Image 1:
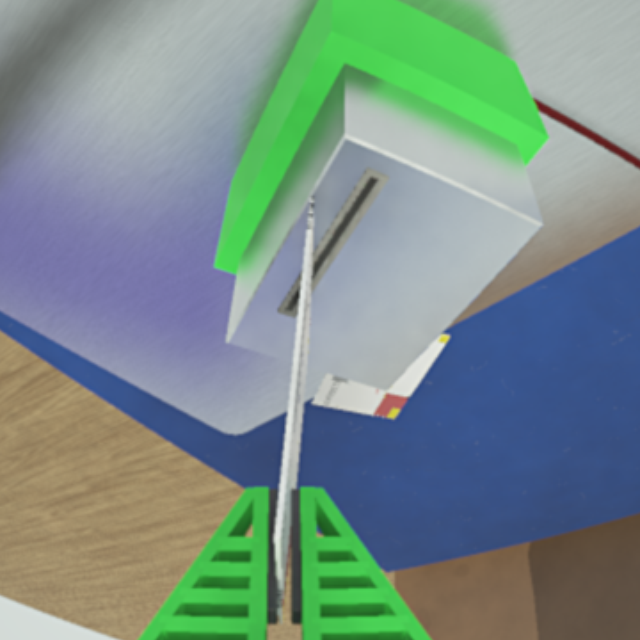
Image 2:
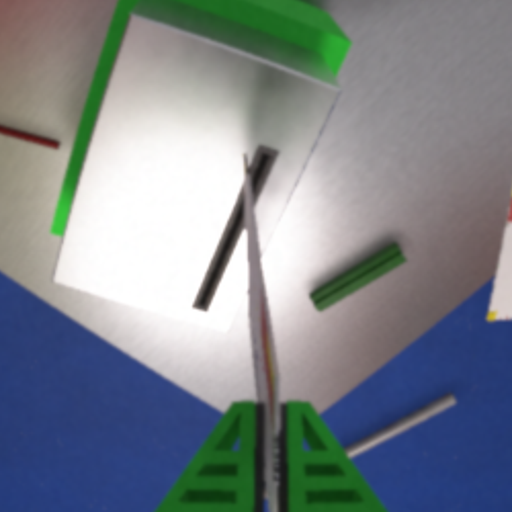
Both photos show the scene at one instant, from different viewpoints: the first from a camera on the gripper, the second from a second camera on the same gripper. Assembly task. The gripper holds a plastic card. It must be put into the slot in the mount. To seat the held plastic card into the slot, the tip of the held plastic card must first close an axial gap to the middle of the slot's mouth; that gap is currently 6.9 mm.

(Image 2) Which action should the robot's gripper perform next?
Roll the plastic card 23° clockwise, as seen from its back end. Shift the plastic card 0.0045 m left and 0.0024 m farther from the camera. Then slide it straight in.
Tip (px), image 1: (309, 275)
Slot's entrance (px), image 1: (327, 251)
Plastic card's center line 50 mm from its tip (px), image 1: (294, 434)
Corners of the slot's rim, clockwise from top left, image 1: (370, 178), (378, 182), (292, 312), (285, 310)
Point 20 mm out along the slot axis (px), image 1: (325, 305)
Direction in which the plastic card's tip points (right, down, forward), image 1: [0.09, -0.80, 0.60]
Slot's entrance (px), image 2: (231, 235)
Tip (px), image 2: (247, 239)
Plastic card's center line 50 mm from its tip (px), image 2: (260, 355)
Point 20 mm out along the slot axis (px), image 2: (232, 272)
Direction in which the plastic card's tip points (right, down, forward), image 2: [-0.09, -0.57, 0.82]
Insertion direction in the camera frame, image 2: [-0.07, -0.56, 0.82]
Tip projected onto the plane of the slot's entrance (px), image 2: (246, 228)
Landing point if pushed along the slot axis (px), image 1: (311, 257)
